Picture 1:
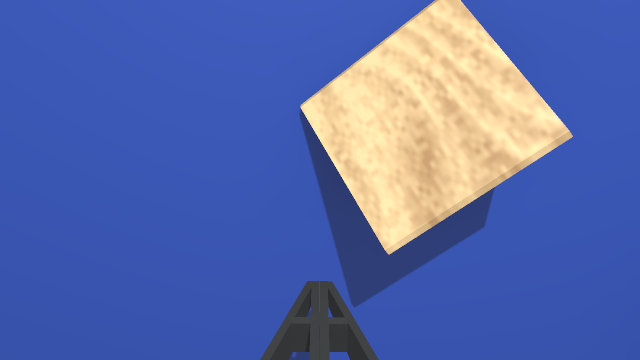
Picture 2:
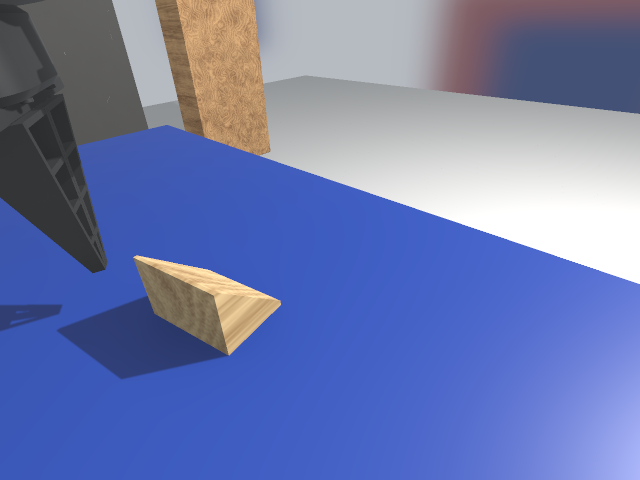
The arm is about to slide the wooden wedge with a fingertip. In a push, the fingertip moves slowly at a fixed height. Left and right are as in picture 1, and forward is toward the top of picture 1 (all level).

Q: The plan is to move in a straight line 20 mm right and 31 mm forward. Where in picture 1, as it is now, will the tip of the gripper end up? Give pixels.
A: [386, 204]

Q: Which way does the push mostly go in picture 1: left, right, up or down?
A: up

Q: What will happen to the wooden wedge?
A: It slides along with almost no turn.

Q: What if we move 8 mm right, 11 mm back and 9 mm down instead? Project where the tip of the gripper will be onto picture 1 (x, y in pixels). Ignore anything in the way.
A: [342, 299]

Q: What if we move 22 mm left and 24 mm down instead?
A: [260, 249]
